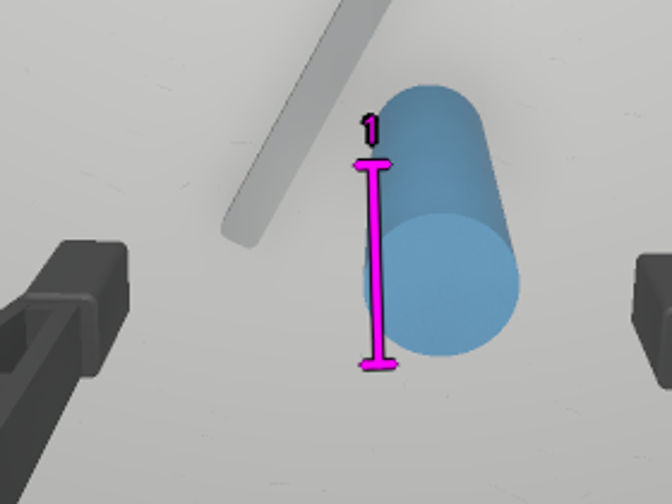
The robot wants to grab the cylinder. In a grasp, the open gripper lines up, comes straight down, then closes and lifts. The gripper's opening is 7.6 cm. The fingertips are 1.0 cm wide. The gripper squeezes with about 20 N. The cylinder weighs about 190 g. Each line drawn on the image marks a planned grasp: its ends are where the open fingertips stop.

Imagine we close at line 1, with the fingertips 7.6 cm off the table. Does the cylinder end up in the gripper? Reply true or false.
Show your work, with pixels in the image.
Open fingertips: (372, 164) and (378, 364)
Way in: clear.
The fingers overlap it by 3.9 cm from their tips.
They only catch its edge, so the first finger pushes it aside.
Answer: false
